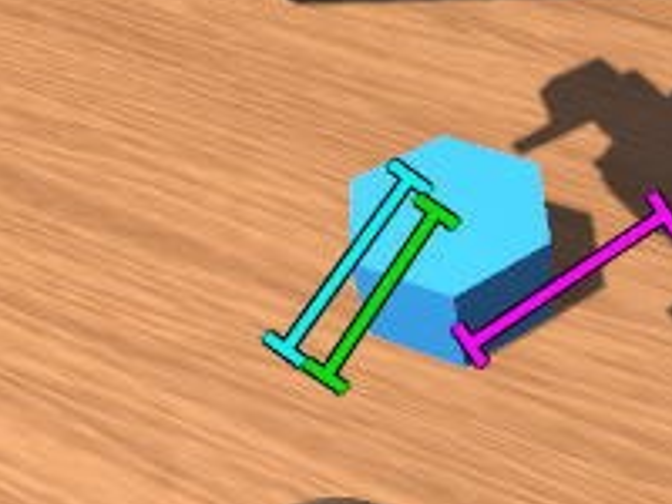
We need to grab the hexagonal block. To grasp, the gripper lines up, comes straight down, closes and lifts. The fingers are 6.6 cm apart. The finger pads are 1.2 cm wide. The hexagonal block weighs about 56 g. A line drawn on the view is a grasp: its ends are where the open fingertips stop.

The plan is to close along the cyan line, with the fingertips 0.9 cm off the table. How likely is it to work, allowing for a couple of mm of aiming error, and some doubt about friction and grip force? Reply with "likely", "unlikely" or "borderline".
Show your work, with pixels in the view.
Open fingertips: (285, 349) and (409, 177)
Way in: clear.
The fingers overlap it by 2.1 cm from their tips.
They meet a corner or a slope.
That's too steep for friction to hold.
Answer: unlikely
